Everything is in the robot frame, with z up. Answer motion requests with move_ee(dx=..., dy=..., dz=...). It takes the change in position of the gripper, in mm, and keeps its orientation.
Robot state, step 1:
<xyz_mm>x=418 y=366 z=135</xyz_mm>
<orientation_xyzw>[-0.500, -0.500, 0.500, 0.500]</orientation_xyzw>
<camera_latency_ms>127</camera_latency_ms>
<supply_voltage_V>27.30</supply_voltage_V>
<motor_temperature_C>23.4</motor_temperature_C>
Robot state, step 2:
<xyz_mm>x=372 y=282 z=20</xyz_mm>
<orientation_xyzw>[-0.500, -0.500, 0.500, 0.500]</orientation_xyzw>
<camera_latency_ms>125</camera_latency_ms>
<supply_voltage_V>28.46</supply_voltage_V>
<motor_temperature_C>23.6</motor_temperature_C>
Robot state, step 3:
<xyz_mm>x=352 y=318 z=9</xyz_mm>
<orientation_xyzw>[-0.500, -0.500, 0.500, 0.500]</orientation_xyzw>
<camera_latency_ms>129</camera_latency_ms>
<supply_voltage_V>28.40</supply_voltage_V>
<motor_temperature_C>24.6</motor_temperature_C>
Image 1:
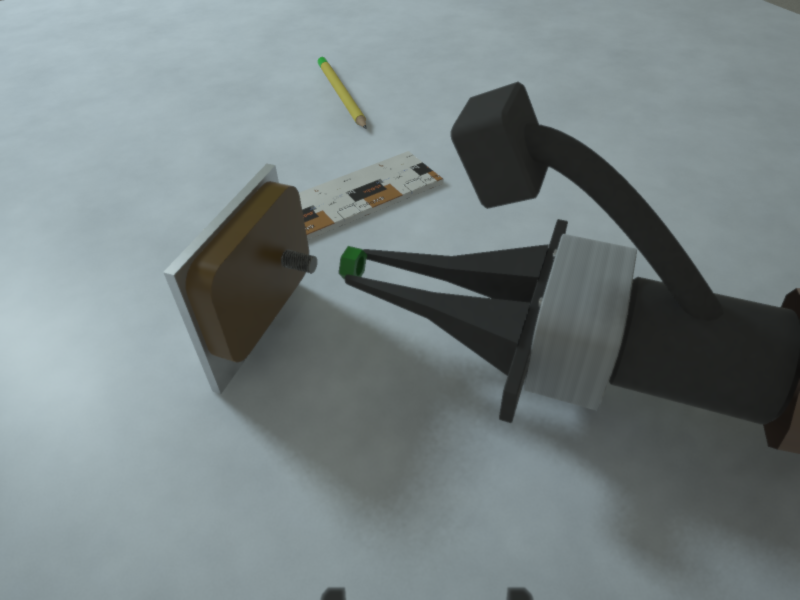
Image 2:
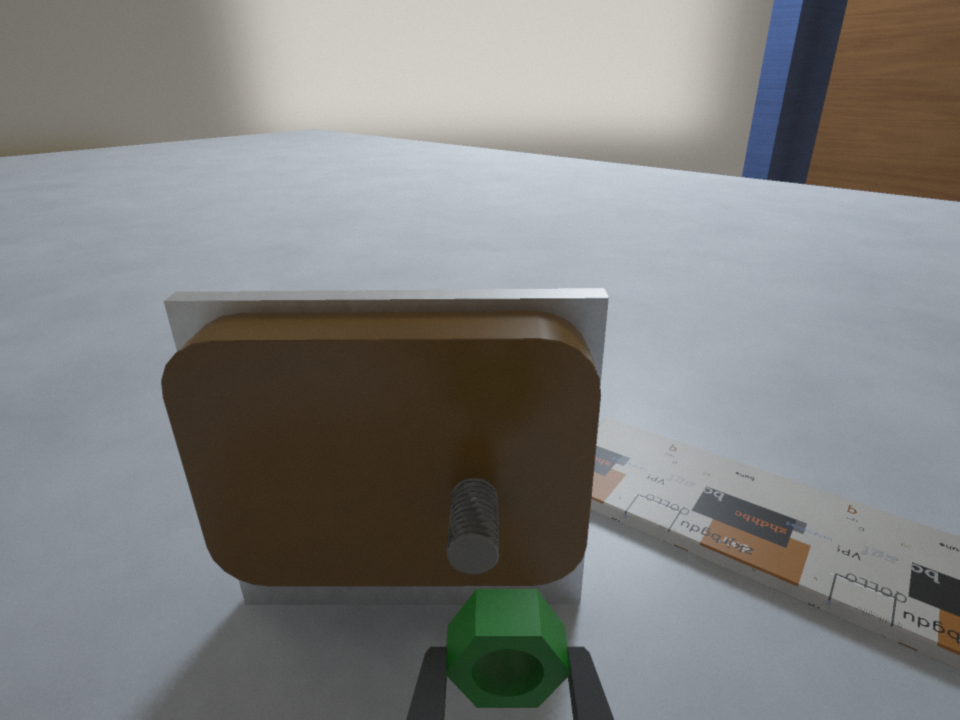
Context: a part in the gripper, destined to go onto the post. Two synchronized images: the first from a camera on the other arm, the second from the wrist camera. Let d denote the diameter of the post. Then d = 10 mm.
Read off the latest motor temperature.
24.6 C
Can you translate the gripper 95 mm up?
move_ee(dx=0, dy=0, dz=95)
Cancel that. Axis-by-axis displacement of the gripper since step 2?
x=-20 y=36 z=-11
